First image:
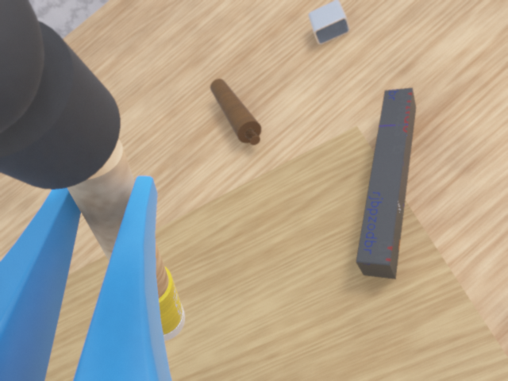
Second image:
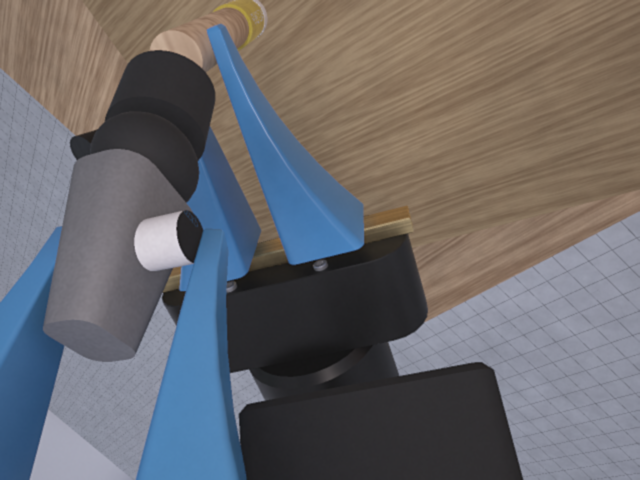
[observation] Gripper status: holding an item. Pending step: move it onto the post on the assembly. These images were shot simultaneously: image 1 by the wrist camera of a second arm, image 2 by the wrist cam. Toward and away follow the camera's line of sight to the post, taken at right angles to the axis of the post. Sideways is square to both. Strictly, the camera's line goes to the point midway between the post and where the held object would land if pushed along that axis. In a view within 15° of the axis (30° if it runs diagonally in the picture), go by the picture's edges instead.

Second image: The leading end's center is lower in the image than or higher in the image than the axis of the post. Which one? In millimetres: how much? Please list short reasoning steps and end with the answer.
Leading end at (170, 89), post at (175, 59)
Gap along the axis ≈ 12.8 mm
Pushed straight on, it lands at (185, 79)
Its miss has a component of 20.0 px toward the bottom of the picture
Scale that way ≈ 3.74 px/mm
Offset = 20.0 / 3.74 = 5.3 mm
Answer: 5.3 mm lower
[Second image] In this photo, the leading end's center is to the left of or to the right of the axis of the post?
right
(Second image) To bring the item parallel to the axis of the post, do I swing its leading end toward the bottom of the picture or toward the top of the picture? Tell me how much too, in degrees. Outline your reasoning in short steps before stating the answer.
Leading end at (170, 89)
50 mm back along its center line: (121, 244)
If it were straight, that would be at (78, 155)
The difference has a component of 100.5 px toward the bottom of the picture
At about 4.94 px/mm, that's 100.5 / 4.94 = 20.3 mm
Its rear end leans asin(20.3 / 50) = 24° that way, so its leading end points toward the top of the picture
Answer: 24° down
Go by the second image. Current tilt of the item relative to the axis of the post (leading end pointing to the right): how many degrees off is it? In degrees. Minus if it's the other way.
-2
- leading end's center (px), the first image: (61, 130)
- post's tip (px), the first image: (88, 154)
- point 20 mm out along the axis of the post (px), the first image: (55, 80)
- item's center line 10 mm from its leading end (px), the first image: (29, 107)
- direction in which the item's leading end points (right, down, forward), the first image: [0.08, 0.24, 0.97]
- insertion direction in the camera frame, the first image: [-0.01, 0.61, 0.79]
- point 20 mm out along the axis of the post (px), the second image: (150, 73)
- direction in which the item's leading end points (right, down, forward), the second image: [0.02, -0.80, 0.60]
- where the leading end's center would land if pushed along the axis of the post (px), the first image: (82, 173)
